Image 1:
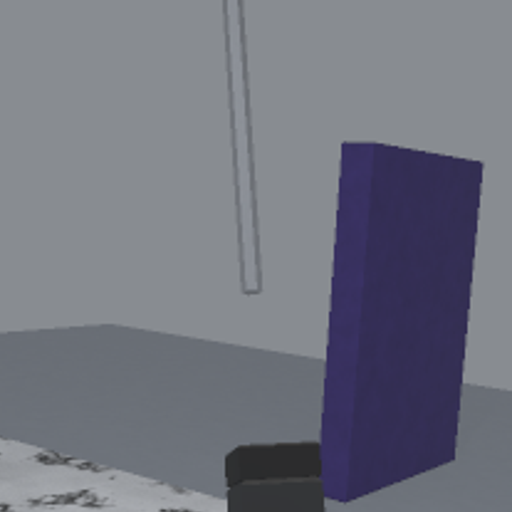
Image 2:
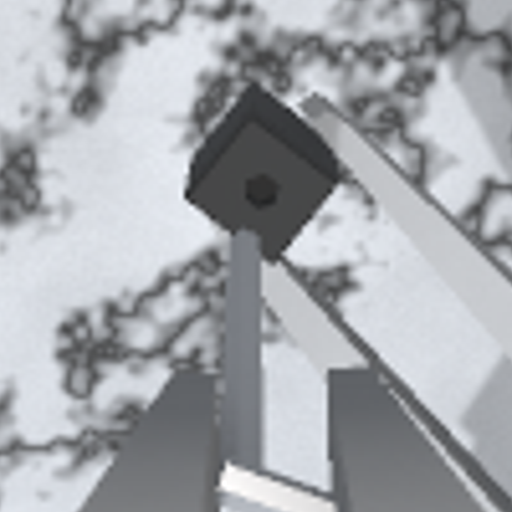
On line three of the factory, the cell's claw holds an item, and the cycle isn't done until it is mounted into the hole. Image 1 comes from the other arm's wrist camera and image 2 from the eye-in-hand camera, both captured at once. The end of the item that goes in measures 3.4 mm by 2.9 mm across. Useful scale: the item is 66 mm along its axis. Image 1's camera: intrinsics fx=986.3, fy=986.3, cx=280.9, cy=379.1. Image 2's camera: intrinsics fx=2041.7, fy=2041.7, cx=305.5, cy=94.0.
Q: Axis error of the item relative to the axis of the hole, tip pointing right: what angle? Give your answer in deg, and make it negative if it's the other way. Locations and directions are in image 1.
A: 0

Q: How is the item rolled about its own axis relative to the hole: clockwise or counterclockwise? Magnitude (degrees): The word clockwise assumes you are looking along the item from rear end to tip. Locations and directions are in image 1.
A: Hard to tell from this view: somewhere between 13° clockwise and 27° counterclockwise. A closer look or another angle would help.

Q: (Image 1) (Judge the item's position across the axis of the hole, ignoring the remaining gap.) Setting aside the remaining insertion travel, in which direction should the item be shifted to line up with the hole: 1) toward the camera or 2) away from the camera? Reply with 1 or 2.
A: 1
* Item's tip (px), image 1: (252, 292)
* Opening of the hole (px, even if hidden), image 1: (270, 447)
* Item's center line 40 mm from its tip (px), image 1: (236, 52)
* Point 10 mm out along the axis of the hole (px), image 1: (265, 382)
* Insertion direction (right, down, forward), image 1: [0.07, 0.98, -0.17]
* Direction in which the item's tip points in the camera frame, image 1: [0.07, 0.99, -0.15]
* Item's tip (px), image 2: (244, 244)
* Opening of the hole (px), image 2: (261, 191)
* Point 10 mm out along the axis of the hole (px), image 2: (260, 212)
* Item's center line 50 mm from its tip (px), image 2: (242, 416)
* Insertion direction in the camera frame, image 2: [-0.01, -0.17, 0.99]
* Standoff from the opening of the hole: 24.5 mm
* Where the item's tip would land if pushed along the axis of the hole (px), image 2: (247, 190)
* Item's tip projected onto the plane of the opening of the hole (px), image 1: (262, 449)

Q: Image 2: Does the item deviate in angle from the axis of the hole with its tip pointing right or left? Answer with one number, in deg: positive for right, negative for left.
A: -1
